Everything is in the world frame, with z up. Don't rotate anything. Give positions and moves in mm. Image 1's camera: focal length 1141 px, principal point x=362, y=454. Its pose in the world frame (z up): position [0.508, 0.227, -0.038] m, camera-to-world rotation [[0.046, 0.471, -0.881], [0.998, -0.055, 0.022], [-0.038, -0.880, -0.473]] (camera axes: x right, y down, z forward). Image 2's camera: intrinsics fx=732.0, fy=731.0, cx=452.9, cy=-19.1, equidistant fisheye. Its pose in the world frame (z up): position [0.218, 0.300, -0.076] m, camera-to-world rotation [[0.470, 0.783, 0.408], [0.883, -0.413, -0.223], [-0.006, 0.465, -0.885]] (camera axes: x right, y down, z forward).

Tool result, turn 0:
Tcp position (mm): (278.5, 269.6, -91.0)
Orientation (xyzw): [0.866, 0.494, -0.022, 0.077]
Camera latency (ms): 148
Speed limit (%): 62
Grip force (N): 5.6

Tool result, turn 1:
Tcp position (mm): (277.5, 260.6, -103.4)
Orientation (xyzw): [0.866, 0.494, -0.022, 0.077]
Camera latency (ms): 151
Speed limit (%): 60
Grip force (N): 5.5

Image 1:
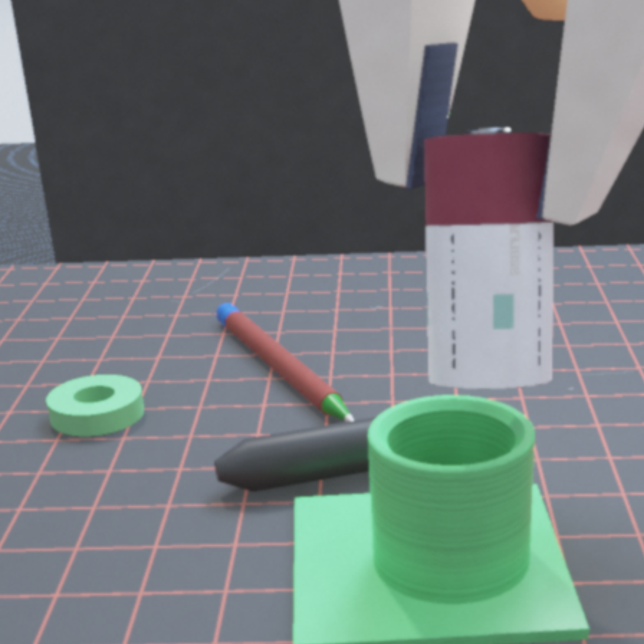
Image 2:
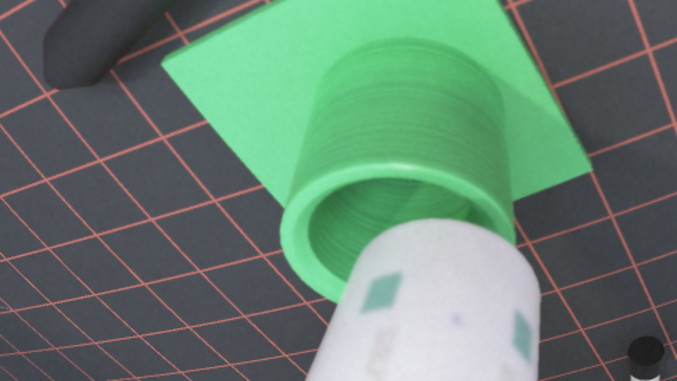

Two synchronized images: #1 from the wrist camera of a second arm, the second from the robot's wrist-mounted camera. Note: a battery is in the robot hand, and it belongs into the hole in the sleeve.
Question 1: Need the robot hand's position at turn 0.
(278.5, 269.6, -91.0)

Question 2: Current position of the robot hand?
(277.5, 260.6, -103.4)
